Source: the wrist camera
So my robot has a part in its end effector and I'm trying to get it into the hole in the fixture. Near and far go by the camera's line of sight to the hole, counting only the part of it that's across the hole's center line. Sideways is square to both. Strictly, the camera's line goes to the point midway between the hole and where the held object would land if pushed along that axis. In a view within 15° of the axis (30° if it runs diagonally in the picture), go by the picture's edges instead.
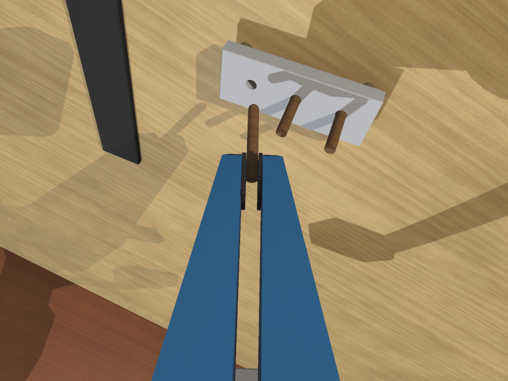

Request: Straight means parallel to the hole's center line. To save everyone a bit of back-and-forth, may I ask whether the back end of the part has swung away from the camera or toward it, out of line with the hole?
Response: Away
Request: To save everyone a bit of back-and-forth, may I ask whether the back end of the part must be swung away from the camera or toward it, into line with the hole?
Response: Toward
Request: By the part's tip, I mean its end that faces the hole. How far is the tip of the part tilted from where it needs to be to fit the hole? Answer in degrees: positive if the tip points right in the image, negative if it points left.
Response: -20°
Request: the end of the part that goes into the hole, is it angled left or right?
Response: left
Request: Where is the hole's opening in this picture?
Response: (251, 84)
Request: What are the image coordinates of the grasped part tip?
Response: (253, 105)
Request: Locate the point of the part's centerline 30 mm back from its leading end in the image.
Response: (251, 176)
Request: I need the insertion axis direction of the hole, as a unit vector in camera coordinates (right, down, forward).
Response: [0.33, -0.76, 0.56]
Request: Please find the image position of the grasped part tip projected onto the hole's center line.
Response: (241, 101)
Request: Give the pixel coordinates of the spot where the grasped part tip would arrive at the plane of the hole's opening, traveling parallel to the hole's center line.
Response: (262, 88)
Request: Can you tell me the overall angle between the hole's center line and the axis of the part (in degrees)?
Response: 21 deg
